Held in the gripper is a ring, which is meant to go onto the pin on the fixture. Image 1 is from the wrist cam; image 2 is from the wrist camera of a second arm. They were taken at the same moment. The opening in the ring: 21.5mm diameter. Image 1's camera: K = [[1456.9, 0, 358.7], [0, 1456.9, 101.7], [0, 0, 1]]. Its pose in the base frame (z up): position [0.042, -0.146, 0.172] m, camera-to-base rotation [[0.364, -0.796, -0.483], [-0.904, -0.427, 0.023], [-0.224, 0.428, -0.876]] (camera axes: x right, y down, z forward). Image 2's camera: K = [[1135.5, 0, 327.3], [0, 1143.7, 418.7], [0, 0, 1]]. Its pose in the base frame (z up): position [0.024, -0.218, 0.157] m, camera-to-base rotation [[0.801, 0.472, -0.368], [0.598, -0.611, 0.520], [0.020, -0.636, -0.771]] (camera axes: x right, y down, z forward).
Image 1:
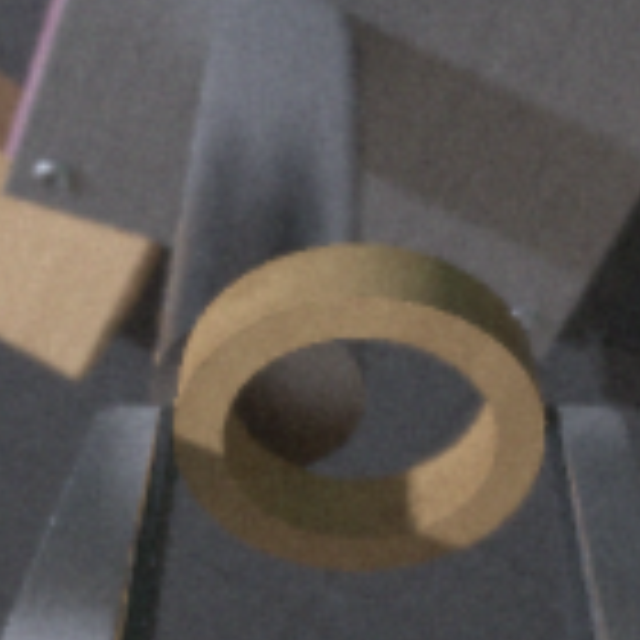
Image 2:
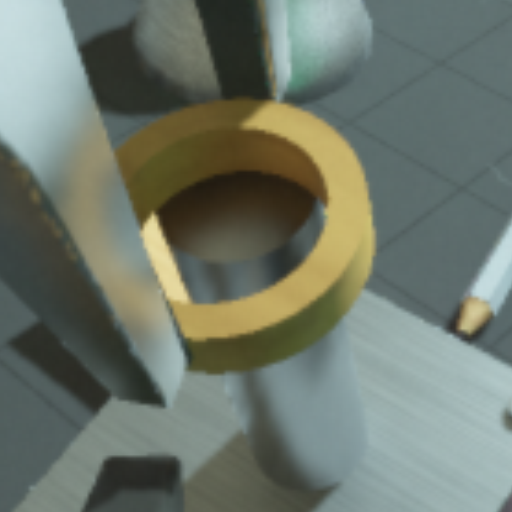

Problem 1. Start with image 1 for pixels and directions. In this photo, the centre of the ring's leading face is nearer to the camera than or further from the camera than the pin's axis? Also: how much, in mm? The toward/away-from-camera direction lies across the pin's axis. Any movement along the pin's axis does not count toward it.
3 mm nearer
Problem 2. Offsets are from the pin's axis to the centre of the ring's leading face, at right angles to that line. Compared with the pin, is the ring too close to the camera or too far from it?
Too close
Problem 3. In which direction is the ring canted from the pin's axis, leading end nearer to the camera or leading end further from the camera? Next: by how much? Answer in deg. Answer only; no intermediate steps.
0 deg
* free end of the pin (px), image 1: (258, 397)
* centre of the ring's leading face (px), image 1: (358, 384)
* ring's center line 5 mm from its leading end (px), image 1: (359, 427)
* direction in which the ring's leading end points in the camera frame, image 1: [0.00, -0.52, 0.85]
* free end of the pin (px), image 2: (235, 193)
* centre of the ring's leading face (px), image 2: (233, 252)
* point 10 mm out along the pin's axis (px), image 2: (216, 129)
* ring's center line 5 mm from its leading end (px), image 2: (223, 222)
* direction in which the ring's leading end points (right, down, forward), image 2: [0.13, 0.47, 0.88]
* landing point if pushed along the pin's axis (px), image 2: (236, 260)
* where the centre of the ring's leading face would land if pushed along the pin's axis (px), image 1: (358, 373)
